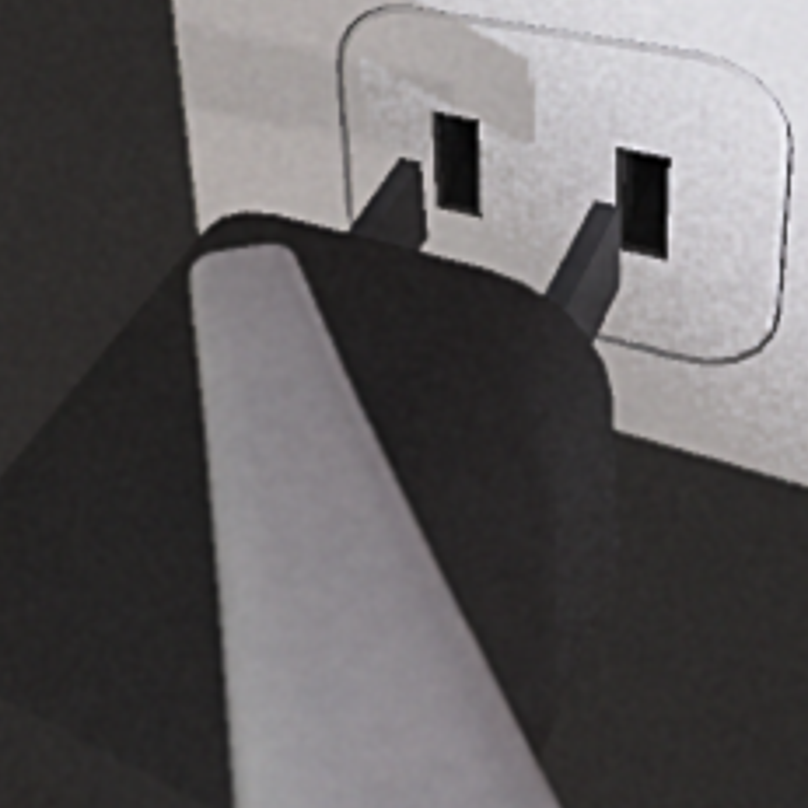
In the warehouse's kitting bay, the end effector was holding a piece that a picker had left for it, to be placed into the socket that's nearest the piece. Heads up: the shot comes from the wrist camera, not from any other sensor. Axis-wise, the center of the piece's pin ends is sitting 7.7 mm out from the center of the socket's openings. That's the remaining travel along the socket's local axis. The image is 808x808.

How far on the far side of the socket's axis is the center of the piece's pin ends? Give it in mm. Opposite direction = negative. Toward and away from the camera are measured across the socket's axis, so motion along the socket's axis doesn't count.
-2.1
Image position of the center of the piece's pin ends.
(509, 216)
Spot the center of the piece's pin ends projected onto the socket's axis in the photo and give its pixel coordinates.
(510, 246)
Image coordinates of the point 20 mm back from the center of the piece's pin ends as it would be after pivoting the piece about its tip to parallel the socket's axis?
(390, 417)
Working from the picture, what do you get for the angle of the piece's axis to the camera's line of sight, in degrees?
43
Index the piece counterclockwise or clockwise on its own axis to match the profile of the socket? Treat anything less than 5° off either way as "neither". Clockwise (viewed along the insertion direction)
neither
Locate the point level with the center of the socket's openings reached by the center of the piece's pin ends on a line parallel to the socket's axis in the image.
(545, 154)
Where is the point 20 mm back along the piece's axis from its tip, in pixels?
(381, 431)
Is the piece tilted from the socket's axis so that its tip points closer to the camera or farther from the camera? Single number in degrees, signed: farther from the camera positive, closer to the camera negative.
-4
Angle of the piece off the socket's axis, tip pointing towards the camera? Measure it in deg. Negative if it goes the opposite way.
4
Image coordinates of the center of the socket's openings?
(546, 183)
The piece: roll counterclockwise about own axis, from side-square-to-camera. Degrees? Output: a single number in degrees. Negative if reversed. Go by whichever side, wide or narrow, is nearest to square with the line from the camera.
25
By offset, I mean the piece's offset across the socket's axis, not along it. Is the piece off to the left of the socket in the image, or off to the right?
It's off to the left.
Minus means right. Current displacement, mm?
1.0 mm
